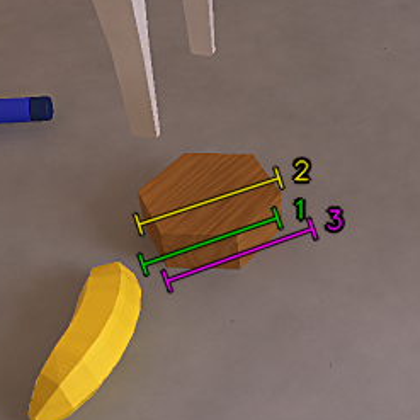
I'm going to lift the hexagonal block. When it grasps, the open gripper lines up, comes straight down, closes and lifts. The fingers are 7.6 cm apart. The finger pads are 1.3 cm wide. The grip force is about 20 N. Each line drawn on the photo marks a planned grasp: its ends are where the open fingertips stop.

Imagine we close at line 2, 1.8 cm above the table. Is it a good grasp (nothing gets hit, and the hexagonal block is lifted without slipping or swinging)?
Yes.
